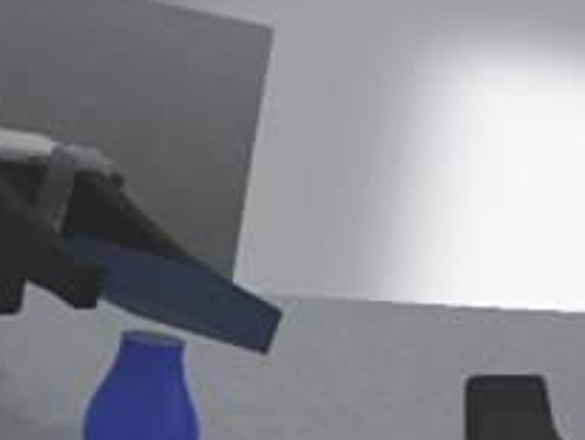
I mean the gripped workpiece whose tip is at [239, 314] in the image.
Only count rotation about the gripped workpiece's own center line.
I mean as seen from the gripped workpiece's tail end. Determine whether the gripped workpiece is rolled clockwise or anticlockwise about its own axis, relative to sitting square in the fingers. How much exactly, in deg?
Anticlockwise, 19°

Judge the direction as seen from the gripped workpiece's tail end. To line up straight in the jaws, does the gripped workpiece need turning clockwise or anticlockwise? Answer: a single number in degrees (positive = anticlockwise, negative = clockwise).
-19
